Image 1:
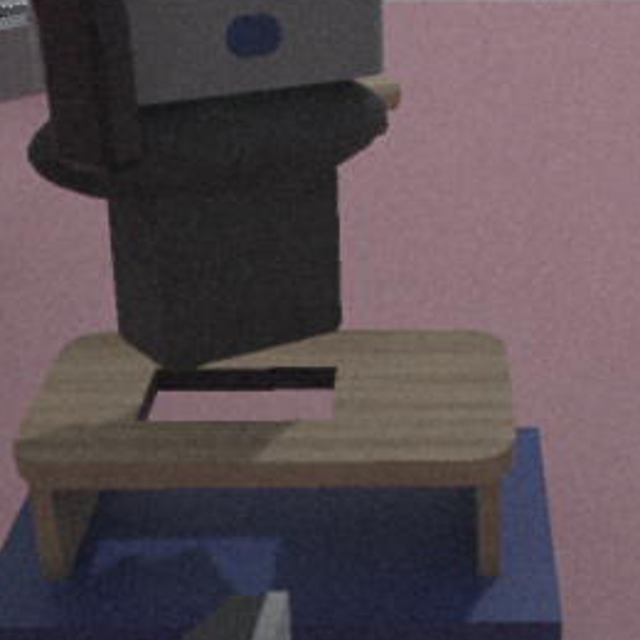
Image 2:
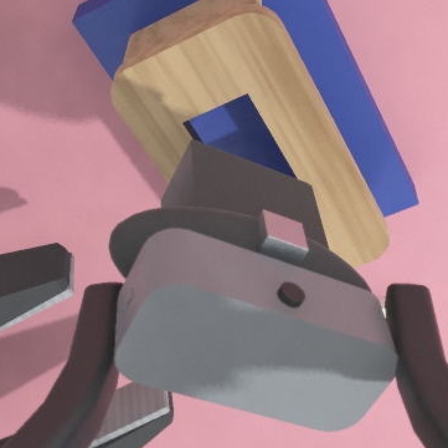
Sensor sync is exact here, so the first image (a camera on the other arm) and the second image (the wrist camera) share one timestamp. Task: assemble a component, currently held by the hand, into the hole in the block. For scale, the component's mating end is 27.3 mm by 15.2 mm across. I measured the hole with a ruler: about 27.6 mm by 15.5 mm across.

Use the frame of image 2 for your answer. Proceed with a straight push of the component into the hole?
No. Tilt the component's back end 6° left and 3° away from the camera, pivoting on its leading end. Roll it 36° clockwise, as seen from its back end. Shift the component 2 mm right and 1 mm toward the camera. Then guide it straight in.

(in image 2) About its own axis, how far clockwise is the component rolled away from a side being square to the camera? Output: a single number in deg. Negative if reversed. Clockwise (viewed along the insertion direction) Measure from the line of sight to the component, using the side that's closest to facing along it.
32

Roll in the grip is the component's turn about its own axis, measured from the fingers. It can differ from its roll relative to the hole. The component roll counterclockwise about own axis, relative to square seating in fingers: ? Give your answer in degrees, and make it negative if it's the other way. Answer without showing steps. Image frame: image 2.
-26
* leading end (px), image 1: (232, 336)
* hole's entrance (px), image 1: (239, 393)
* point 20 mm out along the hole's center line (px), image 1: (229, 270)
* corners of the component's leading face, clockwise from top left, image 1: (124, 341), (286, 304), (336, 331), (170, 374)
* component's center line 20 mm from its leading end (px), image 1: (224, 201)
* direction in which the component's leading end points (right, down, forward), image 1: [-0.01, 0.94, 0.34]
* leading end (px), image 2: (236, 189)
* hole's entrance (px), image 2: (245, 157)
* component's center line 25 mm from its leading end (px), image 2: (246, 263)
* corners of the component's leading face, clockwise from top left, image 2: (193, 139), (307, 182), (275, 234), (164, 195)
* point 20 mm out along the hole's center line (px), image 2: (244, 214)
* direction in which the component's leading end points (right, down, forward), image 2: [-0.10, -0.60, 0.79]
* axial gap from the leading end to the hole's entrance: 10 mm
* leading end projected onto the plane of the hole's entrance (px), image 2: (237, 160)
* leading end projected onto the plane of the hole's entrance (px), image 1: (237, 399)
